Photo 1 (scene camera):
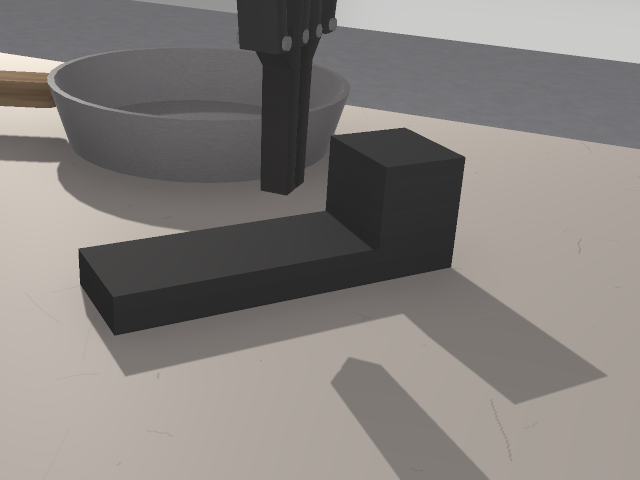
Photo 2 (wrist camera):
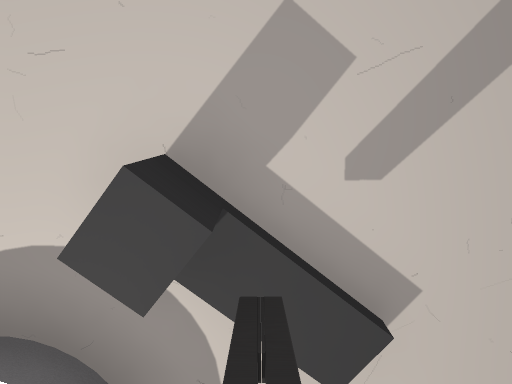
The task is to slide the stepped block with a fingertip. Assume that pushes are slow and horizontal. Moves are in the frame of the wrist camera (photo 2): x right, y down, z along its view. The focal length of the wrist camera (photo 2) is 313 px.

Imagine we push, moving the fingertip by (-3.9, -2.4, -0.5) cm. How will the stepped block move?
It slides along with almost no turn.

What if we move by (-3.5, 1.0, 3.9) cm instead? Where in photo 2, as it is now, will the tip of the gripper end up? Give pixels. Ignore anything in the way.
(191, 299)

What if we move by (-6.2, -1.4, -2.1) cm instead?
(69, 289)

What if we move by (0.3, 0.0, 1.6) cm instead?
(268, 295)

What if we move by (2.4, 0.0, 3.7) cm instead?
(307, 281)
